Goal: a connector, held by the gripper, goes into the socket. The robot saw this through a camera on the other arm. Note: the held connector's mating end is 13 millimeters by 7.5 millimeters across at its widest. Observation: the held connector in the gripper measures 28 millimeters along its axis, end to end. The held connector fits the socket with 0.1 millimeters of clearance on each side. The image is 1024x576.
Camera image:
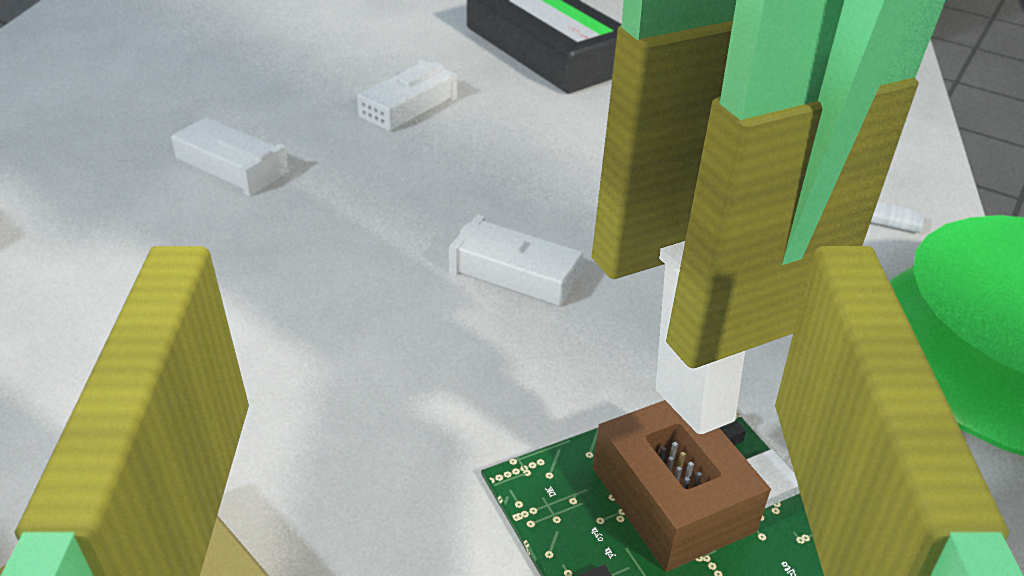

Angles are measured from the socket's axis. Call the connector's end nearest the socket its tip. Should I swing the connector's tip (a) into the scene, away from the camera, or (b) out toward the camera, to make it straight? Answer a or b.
a
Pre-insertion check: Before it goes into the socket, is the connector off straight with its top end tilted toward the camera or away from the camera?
Its top end is tilted 4° away from the camera.
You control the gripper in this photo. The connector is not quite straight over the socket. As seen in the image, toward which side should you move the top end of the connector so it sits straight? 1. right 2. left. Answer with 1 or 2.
1
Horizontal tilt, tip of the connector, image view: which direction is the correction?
Left
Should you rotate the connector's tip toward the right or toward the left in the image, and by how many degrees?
Toward the left, 5°
